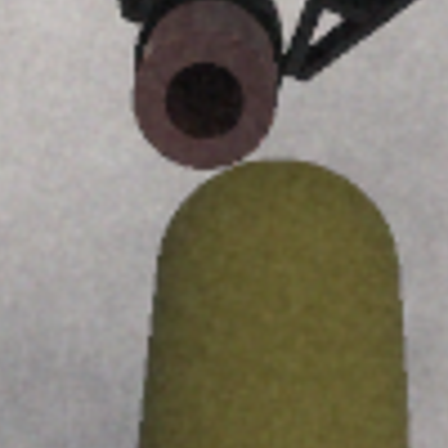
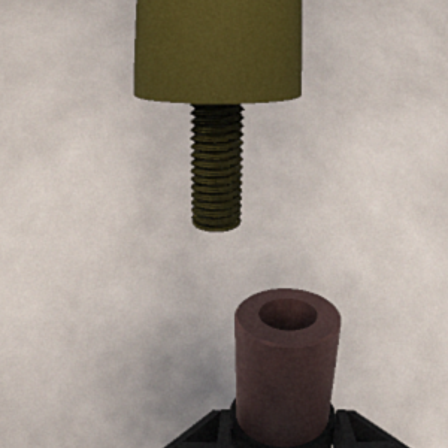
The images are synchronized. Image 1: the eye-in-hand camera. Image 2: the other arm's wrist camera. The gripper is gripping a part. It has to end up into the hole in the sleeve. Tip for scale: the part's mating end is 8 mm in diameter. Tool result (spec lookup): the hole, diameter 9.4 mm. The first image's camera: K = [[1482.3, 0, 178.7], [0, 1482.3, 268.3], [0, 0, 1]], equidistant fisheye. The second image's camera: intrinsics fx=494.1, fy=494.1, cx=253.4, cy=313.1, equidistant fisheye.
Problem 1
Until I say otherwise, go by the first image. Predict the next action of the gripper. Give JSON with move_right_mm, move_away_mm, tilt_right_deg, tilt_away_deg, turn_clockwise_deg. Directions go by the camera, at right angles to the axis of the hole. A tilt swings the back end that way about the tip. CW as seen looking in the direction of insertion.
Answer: {"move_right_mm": -8.8, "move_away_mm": -9.7, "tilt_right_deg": 1, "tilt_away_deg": 1, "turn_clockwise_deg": 0}
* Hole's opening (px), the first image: (204, 101)
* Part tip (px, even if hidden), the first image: (279, 214)
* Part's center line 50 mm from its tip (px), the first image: (275, 396)
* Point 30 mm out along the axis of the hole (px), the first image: (195, 172)
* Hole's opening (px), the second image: (288, 313)
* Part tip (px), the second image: (216, 223)
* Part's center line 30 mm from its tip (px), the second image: (218, 28)
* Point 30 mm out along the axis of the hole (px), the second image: (296, 123)
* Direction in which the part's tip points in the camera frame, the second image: [-0.03, 0.83, 0.55]
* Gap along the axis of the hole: 12.8 mm
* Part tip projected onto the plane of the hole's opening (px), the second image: (218, 292)
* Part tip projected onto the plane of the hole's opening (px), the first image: (277, 181)
